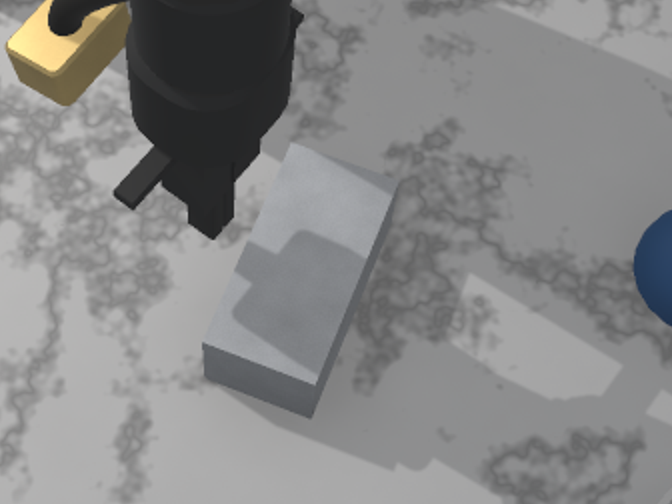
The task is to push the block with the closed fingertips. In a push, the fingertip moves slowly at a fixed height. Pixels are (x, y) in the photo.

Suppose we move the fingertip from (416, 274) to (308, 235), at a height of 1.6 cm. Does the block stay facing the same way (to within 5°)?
No.

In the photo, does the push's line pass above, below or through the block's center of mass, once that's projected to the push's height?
Above it

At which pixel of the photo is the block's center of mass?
(301, 280)

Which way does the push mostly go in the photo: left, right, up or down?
left
